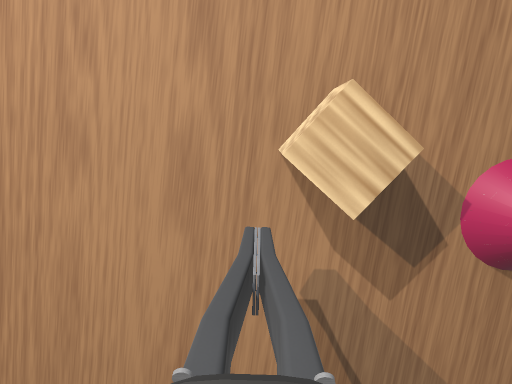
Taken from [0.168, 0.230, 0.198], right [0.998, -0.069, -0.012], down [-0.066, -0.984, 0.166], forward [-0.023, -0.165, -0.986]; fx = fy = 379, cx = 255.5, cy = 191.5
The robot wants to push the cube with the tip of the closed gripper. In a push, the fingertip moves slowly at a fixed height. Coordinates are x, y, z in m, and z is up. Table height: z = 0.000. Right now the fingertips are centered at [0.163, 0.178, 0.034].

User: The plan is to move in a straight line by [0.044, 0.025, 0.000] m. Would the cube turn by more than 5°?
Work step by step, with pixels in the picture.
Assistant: The push goes from [257, 246] to [354, 185].
In the picture, it goes mostly right.
The center of mass is at [342, 148]. Projected to the push's height, it's at [349, 150].
The push's line passes below the center of mass.
Pushing right, below the center of mass, turns it counterclockwise.
Answer: Yes
